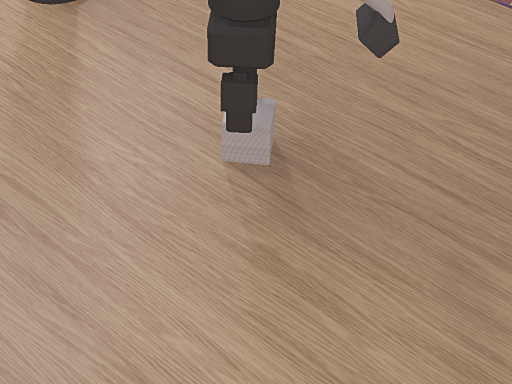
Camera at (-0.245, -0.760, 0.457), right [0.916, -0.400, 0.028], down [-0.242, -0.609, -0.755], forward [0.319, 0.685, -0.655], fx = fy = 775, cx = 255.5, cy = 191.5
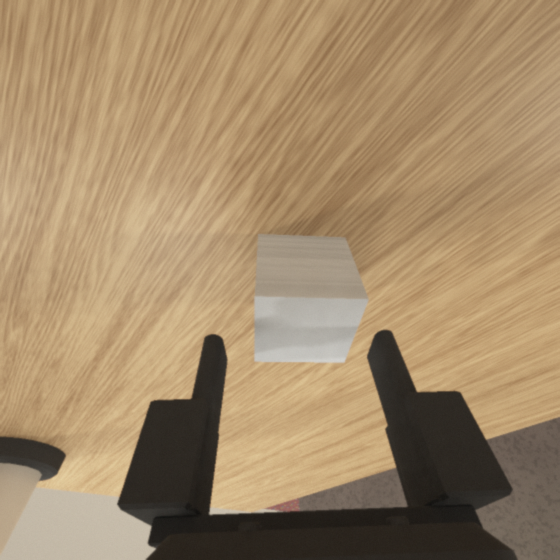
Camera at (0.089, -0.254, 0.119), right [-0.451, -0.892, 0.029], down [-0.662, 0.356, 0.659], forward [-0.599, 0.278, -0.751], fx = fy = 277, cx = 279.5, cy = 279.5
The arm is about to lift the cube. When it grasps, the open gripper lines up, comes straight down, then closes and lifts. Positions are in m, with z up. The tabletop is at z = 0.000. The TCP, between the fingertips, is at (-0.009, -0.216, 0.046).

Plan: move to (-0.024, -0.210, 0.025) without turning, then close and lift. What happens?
It's held firmly, and lifts cleanly.

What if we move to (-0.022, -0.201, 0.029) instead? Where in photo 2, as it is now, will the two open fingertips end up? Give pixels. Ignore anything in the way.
(220, 342) and (340, 339)

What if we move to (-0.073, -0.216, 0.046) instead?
(287, 405) and (397, 401)
